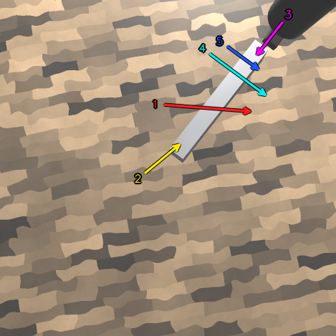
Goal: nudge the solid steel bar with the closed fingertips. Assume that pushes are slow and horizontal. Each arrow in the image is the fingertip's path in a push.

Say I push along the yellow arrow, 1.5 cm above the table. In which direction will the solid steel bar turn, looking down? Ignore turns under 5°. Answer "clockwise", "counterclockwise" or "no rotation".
no rotation
